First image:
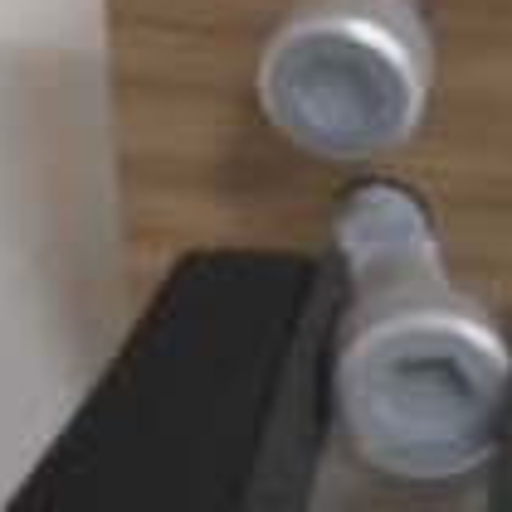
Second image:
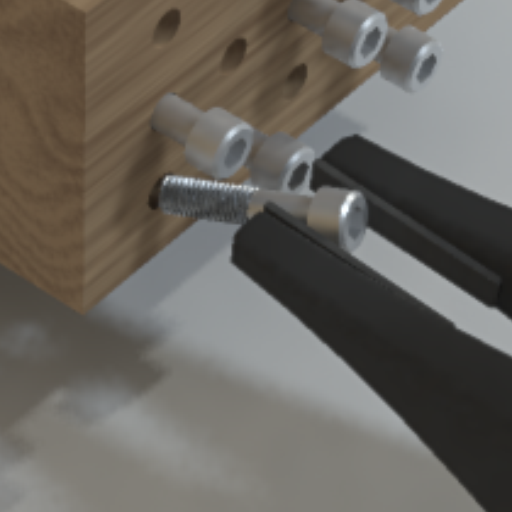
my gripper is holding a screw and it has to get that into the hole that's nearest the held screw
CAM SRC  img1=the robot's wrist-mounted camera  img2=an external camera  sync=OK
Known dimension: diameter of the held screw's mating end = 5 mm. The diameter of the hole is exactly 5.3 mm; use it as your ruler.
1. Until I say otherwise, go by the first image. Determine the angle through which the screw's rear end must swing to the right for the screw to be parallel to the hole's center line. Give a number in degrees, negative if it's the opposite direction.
-9
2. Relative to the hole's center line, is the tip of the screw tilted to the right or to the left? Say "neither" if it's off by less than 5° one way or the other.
Left
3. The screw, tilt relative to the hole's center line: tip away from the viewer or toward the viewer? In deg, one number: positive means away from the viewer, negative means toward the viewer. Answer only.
18
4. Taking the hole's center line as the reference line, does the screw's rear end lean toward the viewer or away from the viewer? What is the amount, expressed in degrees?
18° toward
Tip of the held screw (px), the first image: (379, 227)
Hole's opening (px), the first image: (381, 218)
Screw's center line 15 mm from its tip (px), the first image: (403, 316)
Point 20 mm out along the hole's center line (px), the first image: (311, 428)
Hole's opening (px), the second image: (161, 190)
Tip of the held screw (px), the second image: (167, 194)
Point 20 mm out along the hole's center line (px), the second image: (286, 266)
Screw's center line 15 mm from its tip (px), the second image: (274, 210)
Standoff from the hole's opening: 0.9 mm
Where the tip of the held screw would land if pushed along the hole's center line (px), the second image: (161, 190)
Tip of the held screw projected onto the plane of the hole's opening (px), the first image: (382, 219)
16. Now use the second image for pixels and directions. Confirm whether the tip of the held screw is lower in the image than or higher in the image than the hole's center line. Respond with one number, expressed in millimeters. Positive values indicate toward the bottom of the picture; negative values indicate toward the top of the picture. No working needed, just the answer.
0.0
